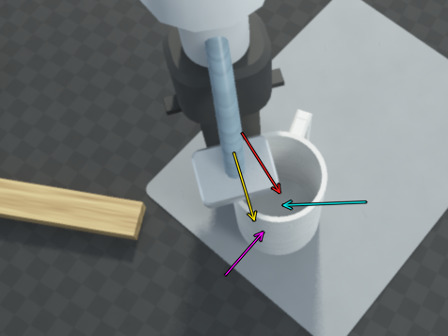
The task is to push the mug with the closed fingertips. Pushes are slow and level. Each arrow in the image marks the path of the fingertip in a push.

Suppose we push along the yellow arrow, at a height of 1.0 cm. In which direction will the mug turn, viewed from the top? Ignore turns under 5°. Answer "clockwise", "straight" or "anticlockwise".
anticlockwise

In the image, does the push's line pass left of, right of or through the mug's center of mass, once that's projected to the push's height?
Left of it

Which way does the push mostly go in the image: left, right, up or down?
down

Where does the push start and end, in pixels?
From (234, 152) to (254, 220)
